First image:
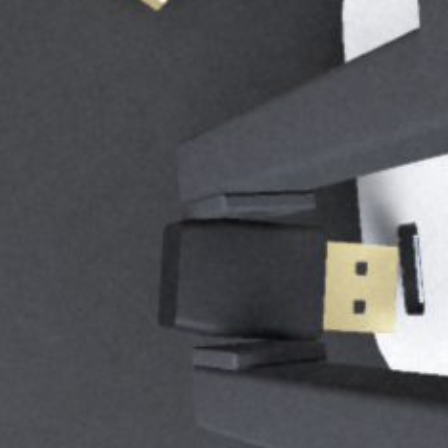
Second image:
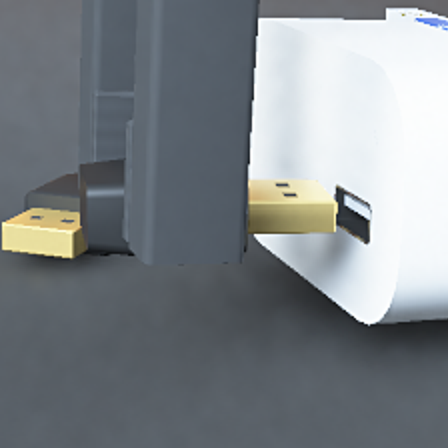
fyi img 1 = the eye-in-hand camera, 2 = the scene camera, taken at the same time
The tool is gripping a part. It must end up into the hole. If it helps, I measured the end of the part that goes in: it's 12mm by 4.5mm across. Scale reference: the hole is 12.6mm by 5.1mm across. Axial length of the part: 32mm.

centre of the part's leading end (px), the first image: [389, 290]
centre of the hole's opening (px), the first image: [411, 269]
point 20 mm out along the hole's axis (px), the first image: [283, 280]
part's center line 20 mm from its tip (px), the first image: [256, 280]
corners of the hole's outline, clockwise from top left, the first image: [398, 227], [416, 224], [424, 312], [406, 313]
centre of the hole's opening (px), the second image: [352, 214]
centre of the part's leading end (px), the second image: [326, 205]
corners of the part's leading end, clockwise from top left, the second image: [317, 179], [337, 201], [335, 233], [316, 210]
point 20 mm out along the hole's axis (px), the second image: [213, 219]
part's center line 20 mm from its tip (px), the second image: [178, 206]
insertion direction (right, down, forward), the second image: [0.89, -0.08, 0.45]
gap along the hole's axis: 5.0 mm
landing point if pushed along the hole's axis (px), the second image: [360, 204]
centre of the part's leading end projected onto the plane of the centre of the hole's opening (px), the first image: [420, 287]
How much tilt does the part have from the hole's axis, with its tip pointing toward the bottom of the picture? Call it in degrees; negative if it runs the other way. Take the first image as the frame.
9
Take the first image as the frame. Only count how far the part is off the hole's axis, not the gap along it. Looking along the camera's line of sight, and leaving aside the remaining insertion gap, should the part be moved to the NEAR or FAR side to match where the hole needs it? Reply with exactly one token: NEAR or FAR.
FAR
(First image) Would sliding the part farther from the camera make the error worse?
No
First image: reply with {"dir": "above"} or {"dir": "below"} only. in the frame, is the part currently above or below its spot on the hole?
{"dir": "below"}
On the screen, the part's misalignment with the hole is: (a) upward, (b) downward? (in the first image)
(b) downward
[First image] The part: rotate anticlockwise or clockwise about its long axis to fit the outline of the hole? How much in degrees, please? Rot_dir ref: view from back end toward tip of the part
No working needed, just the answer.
1 degree anticlockwise
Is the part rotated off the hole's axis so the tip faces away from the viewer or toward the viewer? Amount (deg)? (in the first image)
0 degrees
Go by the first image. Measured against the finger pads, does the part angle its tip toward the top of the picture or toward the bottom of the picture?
down
